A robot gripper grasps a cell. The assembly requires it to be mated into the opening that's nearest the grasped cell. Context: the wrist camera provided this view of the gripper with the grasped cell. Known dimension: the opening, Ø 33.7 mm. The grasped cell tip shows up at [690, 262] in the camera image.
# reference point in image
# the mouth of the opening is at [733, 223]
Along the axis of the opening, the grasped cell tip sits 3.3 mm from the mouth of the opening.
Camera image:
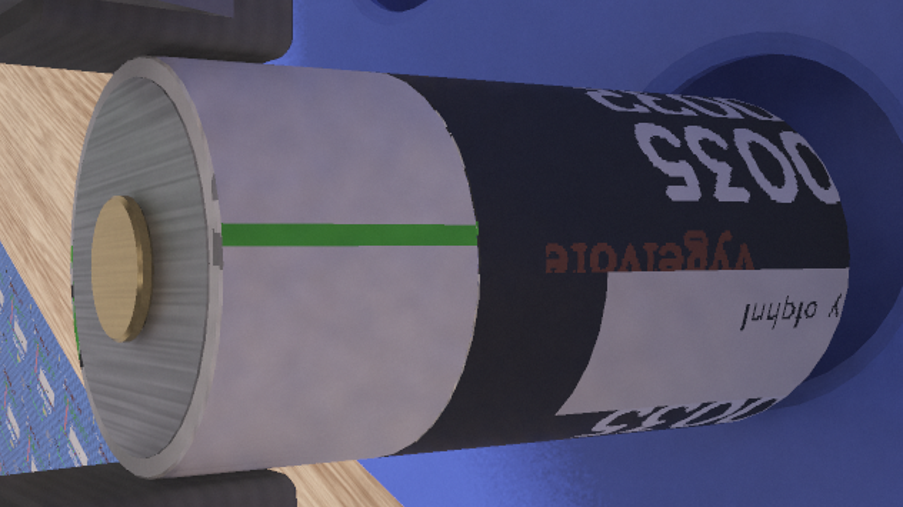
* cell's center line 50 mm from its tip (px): [252, 267]
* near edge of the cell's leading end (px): [852, 261]
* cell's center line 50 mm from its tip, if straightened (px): [252, 277]
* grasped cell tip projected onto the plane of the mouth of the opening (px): [713, 261]

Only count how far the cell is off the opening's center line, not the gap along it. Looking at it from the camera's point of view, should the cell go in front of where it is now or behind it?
front

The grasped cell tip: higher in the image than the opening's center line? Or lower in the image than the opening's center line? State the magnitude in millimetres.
lower, 3.7 mm
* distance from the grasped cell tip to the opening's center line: 4.4 mm
